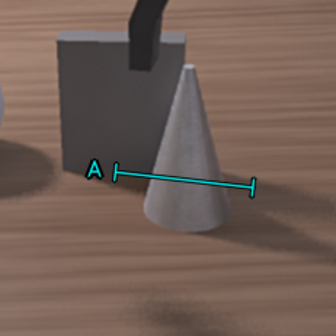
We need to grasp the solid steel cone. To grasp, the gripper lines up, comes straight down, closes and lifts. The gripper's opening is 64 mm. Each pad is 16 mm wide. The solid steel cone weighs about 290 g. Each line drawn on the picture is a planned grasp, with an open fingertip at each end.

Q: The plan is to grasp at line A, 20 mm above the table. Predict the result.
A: It's held firmly, and lifts cleanly.
